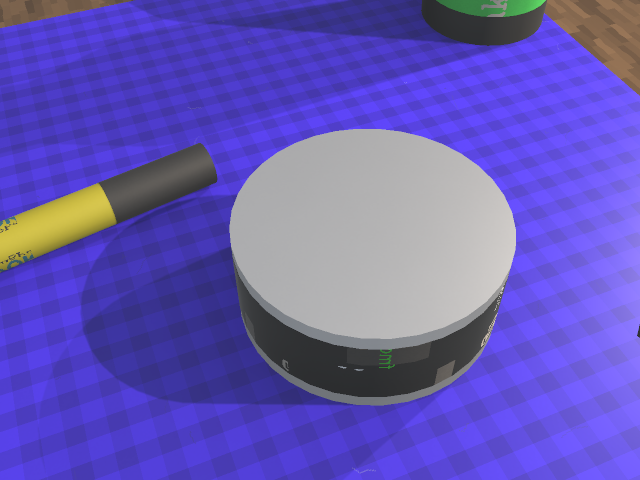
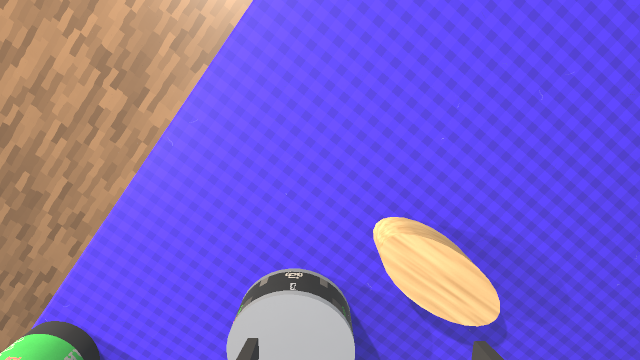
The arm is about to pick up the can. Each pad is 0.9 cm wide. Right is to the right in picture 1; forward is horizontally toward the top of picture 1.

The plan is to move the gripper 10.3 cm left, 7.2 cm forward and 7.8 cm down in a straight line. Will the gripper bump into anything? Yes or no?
No
